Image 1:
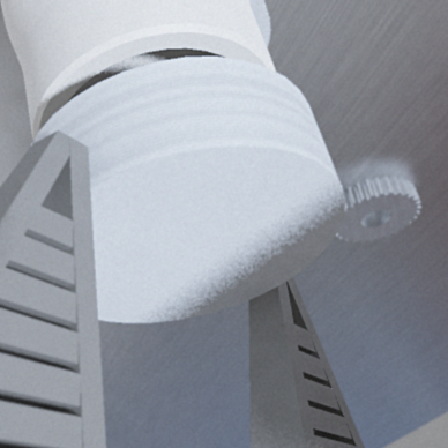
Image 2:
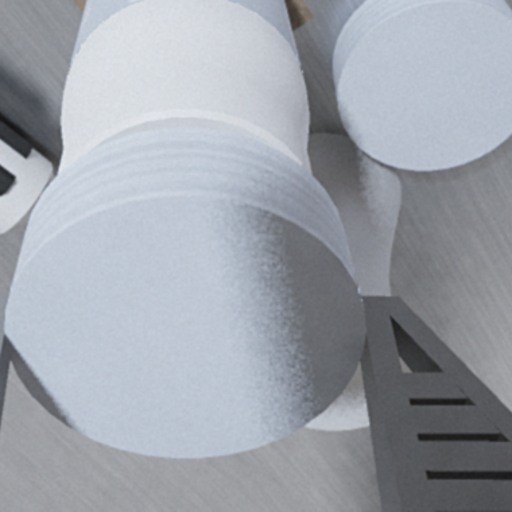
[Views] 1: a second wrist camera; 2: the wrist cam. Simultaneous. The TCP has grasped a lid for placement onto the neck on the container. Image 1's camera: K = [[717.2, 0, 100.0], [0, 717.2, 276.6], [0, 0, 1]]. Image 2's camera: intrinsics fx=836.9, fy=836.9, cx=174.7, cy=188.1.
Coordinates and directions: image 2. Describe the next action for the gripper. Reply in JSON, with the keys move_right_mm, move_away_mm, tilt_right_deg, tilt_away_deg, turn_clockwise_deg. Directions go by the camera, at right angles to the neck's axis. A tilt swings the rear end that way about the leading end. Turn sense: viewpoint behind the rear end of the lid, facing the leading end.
{"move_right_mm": 0.0, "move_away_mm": 0.0, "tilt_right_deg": 0, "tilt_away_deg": 0, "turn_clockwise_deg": 0}
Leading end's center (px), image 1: (167, 167)
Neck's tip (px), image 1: (157, 128)
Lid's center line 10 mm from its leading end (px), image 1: (182, 225)
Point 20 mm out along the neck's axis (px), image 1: (186, 240)
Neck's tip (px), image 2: (184, 229)
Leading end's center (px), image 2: (184, 264)
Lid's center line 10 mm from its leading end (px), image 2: (184, 318)
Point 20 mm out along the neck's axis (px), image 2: (184, 333)
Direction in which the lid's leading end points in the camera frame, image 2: [0.01, -0.57, 0.82]
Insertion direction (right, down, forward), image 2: [0.01, -0.56, 0.83]
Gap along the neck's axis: 7.4 mm
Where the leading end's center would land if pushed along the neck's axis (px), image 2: (184, 229)
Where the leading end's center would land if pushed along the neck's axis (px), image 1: (157, 128)

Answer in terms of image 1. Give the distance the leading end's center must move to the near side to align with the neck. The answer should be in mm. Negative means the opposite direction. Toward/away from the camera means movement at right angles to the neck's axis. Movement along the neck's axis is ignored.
0.0
